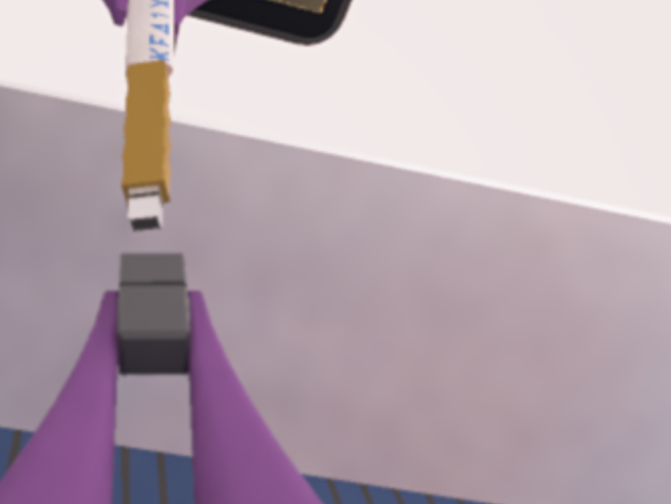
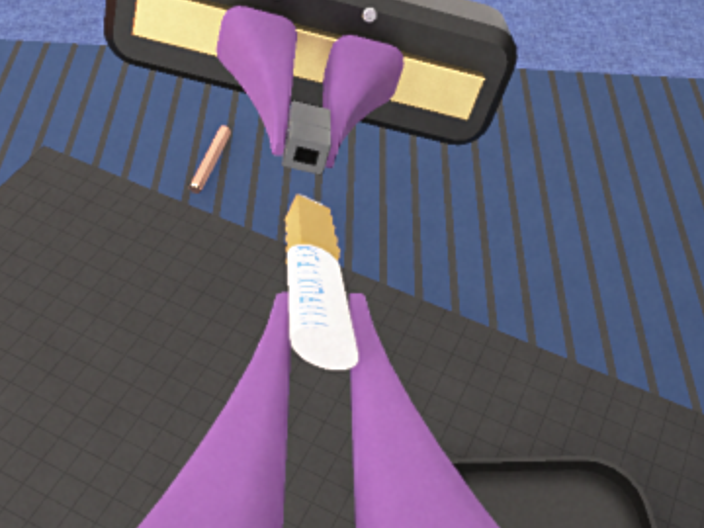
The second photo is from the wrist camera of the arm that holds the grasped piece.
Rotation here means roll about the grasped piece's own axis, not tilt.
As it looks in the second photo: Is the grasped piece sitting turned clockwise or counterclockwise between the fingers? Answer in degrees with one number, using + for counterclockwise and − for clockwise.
-25
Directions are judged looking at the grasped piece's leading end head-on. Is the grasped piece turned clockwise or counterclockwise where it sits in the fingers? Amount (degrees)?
Counterclockwise, 25°
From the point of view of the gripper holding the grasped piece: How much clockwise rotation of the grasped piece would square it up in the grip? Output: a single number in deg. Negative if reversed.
-25
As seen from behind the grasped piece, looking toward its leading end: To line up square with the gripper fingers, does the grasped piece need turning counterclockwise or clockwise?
Counterclockwise
